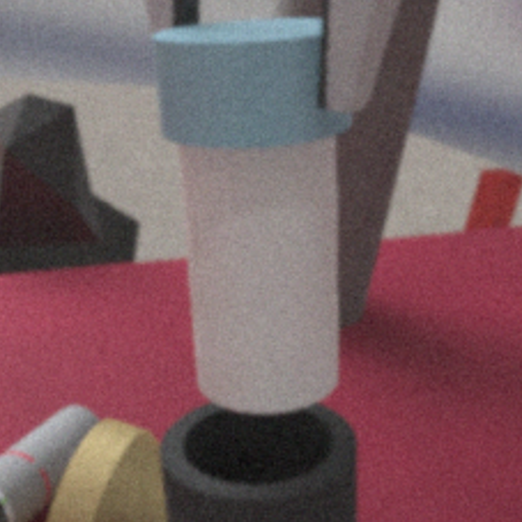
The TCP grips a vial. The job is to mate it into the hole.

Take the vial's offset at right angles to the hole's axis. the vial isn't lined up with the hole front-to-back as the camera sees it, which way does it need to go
forward, toward the camera

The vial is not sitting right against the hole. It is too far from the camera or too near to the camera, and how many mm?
Too far from the camera, by 5.7 mm.

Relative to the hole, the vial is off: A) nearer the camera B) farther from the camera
B

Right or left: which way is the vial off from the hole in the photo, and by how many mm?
Right, 2.4 mm

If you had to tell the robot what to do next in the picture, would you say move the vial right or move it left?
I'd say move it left.

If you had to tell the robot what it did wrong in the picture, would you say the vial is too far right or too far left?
I'd say it's too far right.
